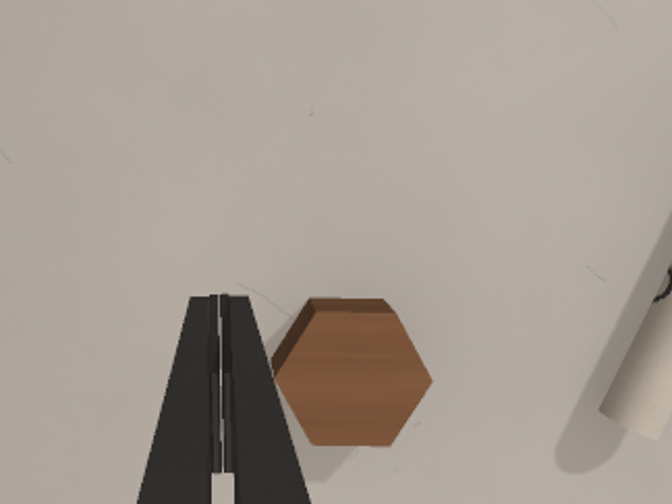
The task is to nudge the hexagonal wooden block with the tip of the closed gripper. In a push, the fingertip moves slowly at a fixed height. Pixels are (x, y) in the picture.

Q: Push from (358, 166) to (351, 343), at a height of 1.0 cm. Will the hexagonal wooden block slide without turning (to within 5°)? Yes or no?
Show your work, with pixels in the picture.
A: In the picture, it goes mostly down.
The center of mass is at (348, 370).
The push's line passes through the center of mass.
Pushing down, through the center of mass, slides it with almost no turn.
Answer: Yes
